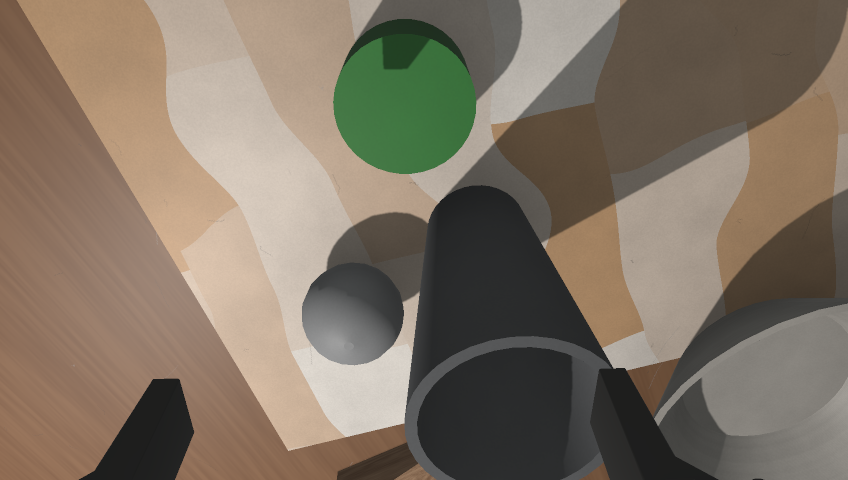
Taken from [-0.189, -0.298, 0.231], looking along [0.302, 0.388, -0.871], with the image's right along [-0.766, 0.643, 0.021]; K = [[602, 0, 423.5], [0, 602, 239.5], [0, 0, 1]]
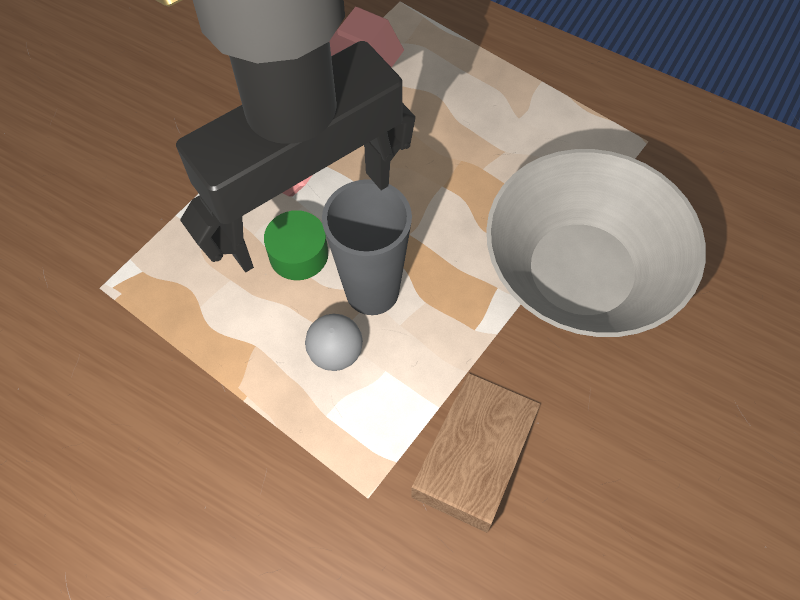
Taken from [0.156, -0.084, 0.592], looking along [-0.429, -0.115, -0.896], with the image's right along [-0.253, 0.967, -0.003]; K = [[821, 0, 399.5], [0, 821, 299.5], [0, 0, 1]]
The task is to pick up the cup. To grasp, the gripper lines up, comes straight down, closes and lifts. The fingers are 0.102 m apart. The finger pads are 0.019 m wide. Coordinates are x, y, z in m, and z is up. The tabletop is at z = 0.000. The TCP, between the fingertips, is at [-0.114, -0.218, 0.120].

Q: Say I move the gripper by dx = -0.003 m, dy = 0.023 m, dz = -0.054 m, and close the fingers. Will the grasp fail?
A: No.

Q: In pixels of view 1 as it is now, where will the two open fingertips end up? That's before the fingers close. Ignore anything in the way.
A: [298, 323] and [595, 316]

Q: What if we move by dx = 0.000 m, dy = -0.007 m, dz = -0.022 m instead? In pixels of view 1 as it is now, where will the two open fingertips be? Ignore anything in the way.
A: [191, 335] and [559, 327]

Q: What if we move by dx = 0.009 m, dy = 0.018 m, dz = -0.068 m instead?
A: [268, 309] and [548, 303]

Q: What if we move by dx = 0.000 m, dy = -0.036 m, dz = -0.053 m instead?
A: [148, 211] and [483, 205]

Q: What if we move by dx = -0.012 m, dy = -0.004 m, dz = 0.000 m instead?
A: [204, 372] and [625, 363]
